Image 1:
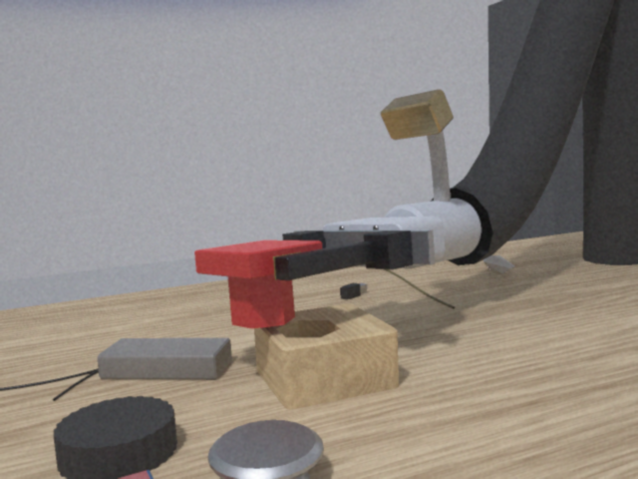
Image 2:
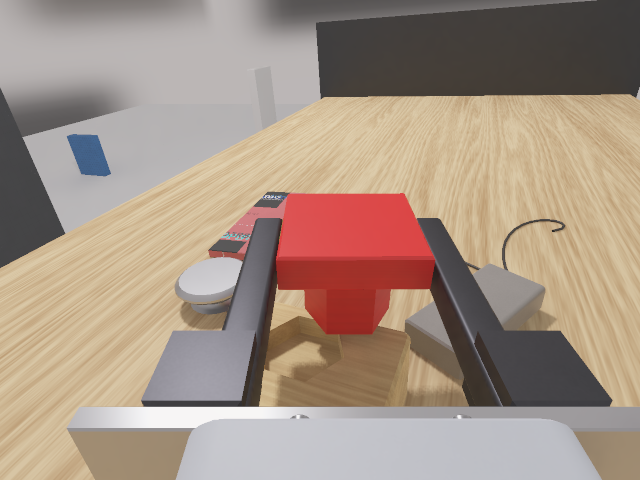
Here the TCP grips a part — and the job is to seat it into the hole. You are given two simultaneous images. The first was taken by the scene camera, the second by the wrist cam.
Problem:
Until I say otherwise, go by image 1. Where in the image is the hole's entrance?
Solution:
(308, 328)
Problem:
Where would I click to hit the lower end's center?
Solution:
(263, 321)
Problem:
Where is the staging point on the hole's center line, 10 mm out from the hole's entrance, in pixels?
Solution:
(307, 313)
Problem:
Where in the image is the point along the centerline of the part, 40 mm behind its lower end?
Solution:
(258, 258)
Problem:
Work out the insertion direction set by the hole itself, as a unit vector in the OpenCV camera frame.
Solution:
[0.05, 0.99, 0.14]
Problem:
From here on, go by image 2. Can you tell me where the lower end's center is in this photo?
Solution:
(346, 308)
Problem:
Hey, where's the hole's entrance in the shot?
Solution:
(301, 345)
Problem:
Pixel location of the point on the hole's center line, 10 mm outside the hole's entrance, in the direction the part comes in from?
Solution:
(299, 328)
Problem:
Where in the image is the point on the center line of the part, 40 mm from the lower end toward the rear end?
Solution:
(349, 237)
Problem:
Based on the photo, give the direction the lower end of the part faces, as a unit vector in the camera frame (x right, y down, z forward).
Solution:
[0.01, 0.86, 0.51]
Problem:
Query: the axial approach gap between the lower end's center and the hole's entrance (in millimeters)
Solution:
5.5 mm
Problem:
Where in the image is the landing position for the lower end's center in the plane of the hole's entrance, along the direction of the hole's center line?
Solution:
(347, 316)
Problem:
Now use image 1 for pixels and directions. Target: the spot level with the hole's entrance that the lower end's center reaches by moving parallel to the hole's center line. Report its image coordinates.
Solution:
(264, 329)
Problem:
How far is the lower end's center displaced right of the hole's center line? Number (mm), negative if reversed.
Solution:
-27.6
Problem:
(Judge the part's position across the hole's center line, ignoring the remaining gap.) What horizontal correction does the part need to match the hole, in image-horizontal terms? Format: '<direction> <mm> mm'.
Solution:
right 27.6 mm
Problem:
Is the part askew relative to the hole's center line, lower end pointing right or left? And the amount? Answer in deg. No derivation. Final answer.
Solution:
Right, 1 deg
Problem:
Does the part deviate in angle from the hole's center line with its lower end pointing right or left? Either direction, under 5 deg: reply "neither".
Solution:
neither
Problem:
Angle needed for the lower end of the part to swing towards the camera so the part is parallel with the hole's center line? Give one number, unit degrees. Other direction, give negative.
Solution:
-4
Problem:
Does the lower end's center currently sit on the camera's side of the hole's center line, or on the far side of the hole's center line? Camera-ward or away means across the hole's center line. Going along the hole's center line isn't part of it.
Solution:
Far side
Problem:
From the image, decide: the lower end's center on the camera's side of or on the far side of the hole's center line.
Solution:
Far side
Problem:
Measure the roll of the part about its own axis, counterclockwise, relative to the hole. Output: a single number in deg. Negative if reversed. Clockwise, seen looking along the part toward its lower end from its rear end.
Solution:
24
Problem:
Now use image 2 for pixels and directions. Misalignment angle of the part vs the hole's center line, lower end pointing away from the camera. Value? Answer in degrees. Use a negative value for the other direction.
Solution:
2
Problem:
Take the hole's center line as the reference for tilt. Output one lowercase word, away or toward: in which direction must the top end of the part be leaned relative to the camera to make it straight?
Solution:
away
